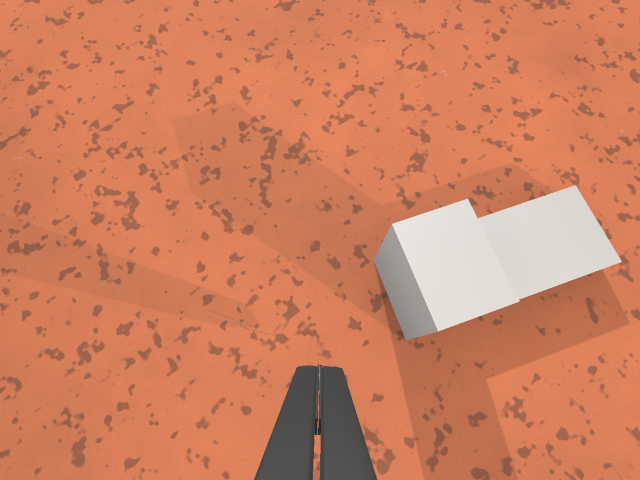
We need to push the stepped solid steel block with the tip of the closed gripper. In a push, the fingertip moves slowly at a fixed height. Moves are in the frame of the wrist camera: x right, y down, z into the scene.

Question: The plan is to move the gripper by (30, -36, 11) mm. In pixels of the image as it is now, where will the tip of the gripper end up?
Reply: (400, 266)

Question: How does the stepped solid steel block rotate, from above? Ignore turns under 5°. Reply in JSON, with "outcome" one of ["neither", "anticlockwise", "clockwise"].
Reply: {"outcome": "clockwise"}
